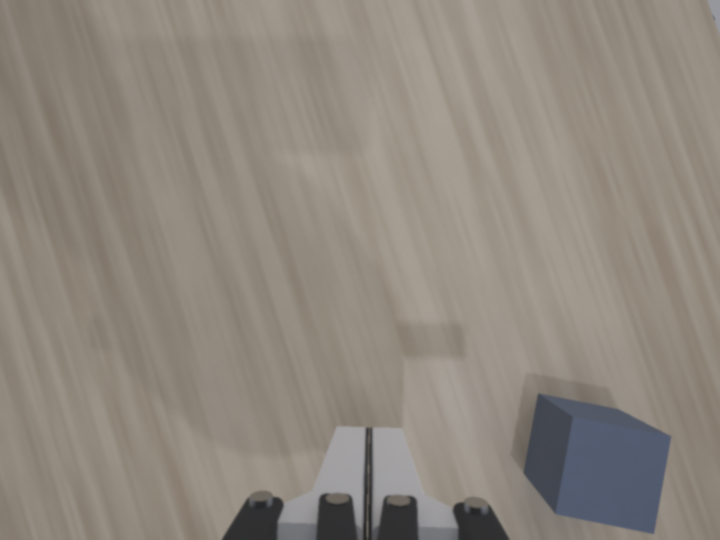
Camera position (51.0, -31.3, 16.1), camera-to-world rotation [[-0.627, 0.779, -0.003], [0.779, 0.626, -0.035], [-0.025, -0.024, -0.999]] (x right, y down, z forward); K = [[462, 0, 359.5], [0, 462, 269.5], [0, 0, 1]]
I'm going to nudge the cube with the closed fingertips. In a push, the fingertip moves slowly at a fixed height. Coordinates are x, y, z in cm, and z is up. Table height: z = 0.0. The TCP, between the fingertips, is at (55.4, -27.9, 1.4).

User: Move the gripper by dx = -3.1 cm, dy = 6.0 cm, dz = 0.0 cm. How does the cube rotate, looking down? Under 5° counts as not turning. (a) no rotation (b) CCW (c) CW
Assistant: b

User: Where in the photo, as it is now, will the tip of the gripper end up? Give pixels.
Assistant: (582, 503)

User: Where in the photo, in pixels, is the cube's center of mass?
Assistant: (590, 456)
